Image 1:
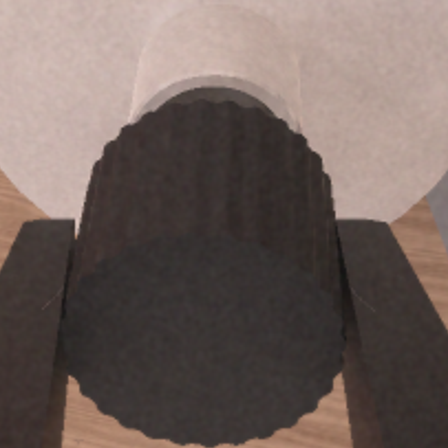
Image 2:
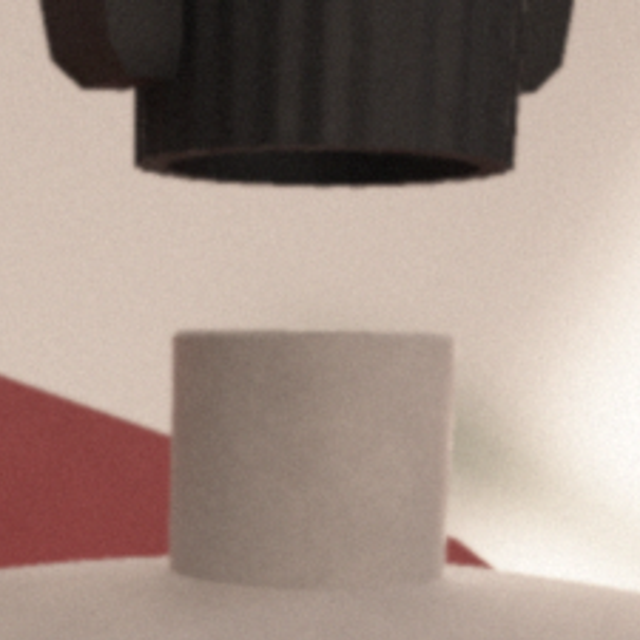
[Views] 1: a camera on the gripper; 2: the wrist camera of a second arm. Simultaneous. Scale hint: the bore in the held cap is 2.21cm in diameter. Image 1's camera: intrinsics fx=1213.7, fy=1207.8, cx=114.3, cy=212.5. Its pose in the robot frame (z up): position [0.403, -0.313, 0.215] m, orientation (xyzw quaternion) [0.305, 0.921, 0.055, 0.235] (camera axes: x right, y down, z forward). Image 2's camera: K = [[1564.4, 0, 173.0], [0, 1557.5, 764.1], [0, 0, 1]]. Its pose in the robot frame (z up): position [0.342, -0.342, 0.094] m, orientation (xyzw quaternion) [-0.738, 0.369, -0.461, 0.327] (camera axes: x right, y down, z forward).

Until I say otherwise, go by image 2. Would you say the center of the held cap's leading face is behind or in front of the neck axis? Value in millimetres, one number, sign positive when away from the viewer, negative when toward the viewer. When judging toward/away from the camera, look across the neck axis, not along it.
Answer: 0.2

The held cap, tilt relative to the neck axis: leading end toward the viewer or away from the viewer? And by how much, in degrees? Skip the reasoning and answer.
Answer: 0°

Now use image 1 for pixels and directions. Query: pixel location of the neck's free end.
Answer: [213, 149]

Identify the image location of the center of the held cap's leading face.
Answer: [209, 205]

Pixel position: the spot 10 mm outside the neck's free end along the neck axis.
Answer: [211, 198]

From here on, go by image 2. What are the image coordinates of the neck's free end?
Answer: [314, 332]

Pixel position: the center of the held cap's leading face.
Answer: [321, 169]

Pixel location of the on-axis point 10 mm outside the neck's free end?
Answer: [320, 185]

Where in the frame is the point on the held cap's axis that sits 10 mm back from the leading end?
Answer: [328, 15]

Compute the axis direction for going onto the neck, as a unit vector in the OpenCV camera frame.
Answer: [-0.02, 0.97, 0.26]

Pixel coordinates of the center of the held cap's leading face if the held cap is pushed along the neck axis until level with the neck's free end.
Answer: [315, 332]

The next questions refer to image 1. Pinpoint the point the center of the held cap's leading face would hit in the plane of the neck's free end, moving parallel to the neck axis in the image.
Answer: [212, 150]
